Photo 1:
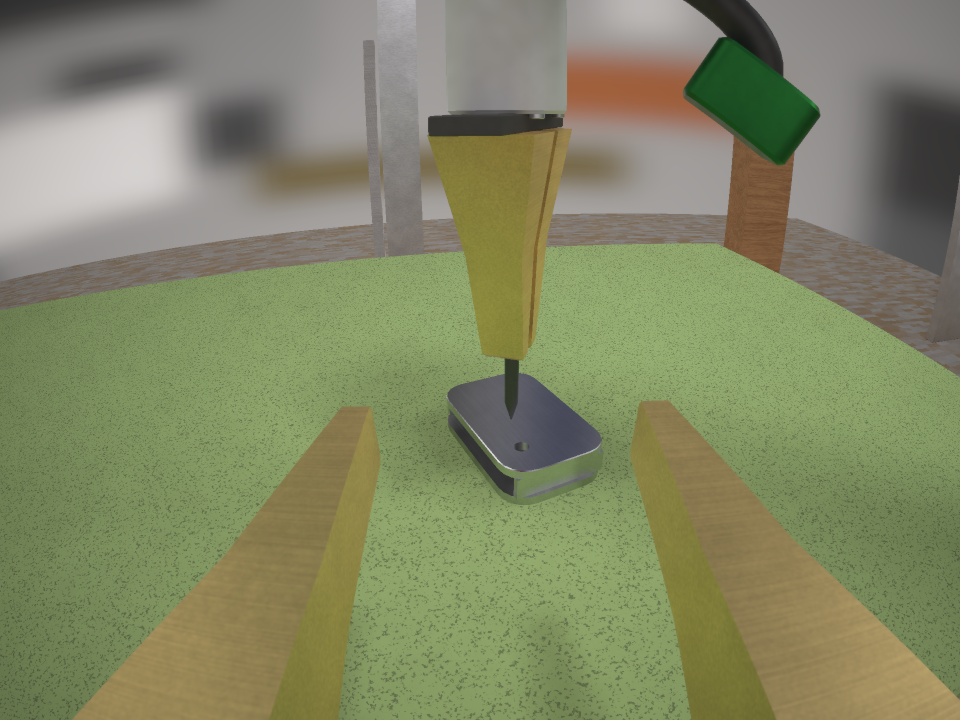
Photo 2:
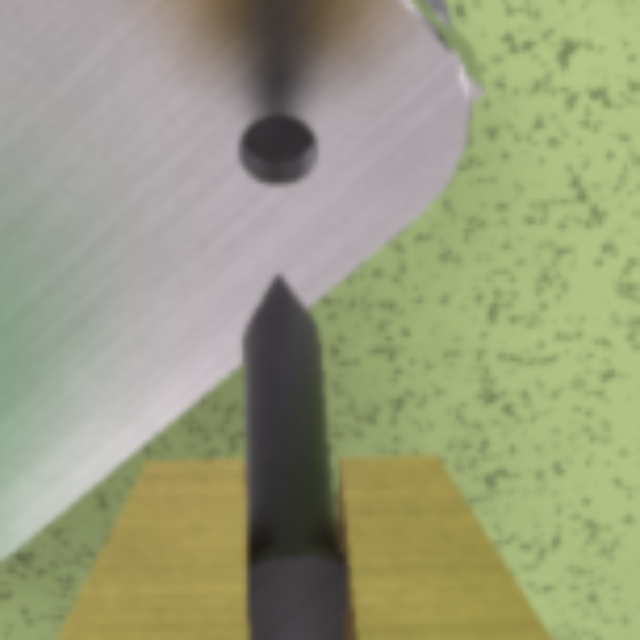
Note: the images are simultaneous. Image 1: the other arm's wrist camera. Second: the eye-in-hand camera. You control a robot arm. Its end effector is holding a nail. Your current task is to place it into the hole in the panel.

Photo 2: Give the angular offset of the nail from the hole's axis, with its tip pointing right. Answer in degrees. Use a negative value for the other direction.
-1

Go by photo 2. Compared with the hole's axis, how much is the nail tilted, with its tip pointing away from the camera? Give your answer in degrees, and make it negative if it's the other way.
0

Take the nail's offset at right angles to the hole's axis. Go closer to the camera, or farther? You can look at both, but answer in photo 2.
Closer.

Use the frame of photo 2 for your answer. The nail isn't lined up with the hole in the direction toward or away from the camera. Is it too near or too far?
Too far
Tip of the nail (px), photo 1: (511, 418)
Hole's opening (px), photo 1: (521, 446)
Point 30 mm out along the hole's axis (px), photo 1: (522, 387)
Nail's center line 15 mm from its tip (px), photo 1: (511, 388)
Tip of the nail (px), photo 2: (278, 279)
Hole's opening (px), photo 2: (278, 150)
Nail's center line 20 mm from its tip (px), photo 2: (286, 420)
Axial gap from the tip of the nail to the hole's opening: 14 mm
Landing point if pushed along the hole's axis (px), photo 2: (277, 200)
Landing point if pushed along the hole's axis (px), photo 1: (510, 444)

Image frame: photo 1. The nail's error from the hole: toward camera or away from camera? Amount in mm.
Away from camera, 1 mm.

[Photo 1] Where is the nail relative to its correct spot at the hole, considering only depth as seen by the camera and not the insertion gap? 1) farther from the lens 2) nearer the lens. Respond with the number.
1
